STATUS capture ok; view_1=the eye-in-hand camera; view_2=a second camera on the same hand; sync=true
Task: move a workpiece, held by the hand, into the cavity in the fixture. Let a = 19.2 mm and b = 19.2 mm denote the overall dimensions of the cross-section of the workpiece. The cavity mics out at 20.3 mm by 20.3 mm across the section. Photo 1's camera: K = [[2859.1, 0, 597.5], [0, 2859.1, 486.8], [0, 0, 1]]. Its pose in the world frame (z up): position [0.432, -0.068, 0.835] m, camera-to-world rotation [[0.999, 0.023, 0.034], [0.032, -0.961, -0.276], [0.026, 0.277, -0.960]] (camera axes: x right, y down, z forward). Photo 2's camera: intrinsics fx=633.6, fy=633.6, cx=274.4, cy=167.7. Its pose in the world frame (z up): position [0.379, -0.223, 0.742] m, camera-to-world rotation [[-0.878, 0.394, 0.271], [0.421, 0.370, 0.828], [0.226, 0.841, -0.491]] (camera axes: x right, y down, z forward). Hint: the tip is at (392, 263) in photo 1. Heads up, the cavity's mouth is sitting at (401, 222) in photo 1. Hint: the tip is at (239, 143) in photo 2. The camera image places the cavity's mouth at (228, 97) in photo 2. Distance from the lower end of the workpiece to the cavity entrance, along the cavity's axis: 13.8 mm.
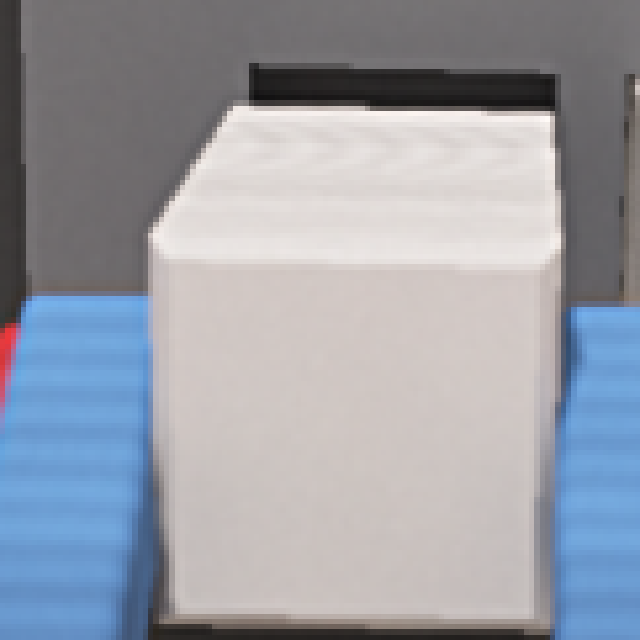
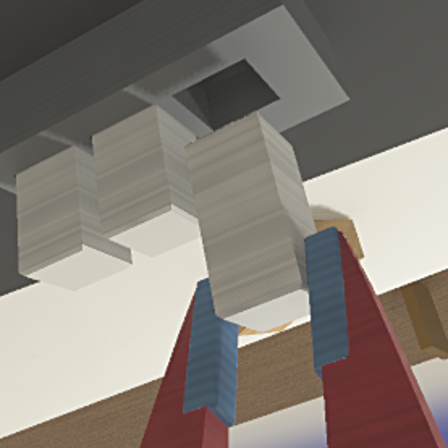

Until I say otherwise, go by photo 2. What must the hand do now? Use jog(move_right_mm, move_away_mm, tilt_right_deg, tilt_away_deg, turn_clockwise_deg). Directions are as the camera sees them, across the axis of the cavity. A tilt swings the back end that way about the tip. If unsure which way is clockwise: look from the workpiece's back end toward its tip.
jog(0.0, -0.1, 0, 0, 0)
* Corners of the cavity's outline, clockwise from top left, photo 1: (247, 64), (558, 73), (550, 374), (248, 367)
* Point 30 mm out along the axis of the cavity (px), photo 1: (380, 322)
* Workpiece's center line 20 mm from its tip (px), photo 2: (257, 217)
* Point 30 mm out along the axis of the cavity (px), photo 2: (253, 202)
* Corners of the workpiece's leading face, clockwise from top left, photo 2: (189, 143), (254, 111), (286, 142), (225, 170)
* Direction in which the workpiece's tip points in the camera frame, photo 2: [-0.23, -0.84, 0.49]
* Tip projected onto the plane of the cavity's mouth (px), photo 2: (228, 97)
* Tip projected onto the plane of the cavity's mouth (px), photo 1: (401, 220)
